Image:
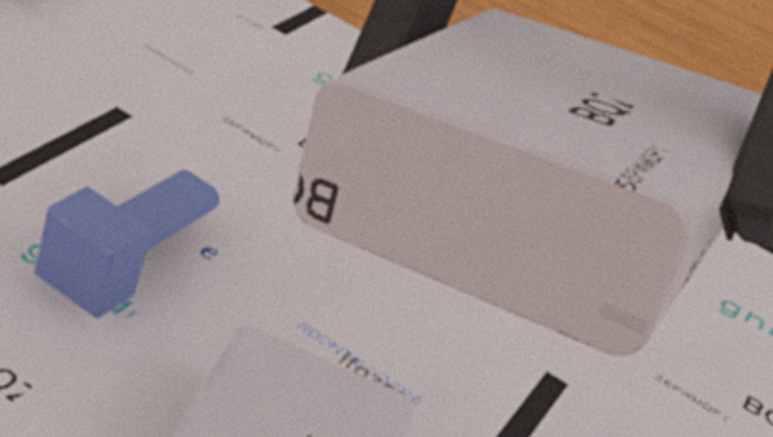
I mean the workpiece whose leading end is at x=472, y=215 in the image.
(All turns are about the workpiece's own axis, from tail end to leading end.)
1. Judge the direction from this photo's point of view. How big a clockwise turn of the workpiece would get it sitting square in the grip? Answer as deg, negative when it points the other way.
-7.7

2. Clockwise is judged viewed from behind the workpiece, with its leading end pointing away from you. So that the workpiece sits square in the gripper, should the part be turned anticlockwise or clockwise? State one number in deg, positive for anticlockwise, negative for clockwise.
-7.7

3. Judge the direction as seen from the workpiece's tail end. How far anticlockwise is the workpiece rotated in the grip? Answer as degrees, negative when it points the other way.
7.7

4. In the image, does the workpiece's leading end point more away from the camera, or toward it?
Toward
